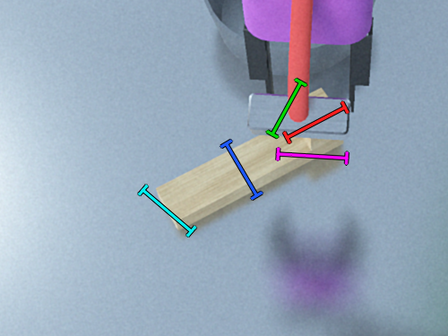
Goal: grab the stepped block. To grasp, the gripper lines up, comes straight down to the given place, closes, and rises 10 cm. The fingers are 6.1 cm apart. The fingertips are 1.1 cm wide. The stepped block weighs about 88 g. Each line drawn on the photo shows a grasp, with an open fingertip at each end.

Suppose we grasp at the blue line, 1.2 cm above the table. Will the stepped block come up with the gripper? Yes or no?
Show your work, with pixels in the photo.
Open fingertips: [226, 143] and [256, 195]
Way in: clear.
The fingers overlap it by 0.5 cm from their tips.
Width at the pads: 3.8 cm
Once gripped, the pads press on it head-on.
Weight: about 88 g
Center of mass: [266, 154], 2.6 cm horizontally from the middle of where it's gripped
The pads can hold that.
Answer: Yes
